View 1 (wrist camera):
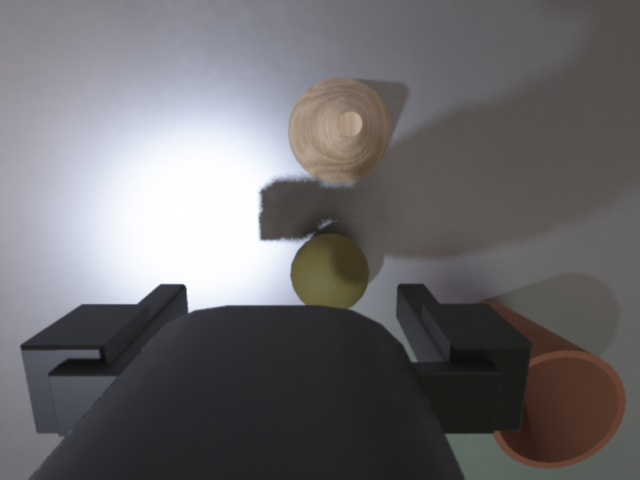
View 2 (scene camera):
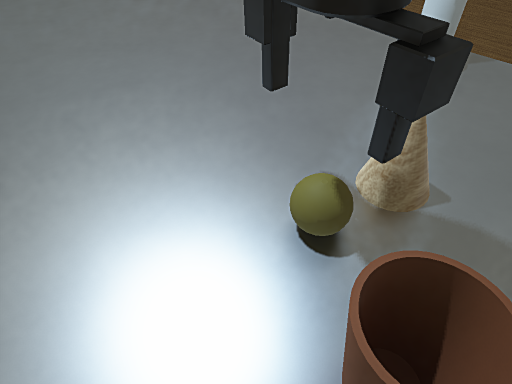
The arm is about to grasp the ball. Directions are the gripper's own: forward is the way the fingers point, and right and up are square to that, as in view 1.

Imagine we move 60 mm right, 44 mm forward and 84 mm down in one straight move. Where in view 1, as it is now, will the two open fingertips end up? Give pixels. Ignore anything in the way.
(322, 404) and (473, 404)

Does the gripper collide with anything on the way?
Yes

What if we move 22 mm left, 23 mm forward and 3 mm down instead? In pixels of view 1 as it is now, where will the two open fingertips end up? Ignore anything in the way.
(158, 289) and (342, 289)

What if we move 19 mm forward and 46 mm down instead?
(206, 371) and (384, 370)
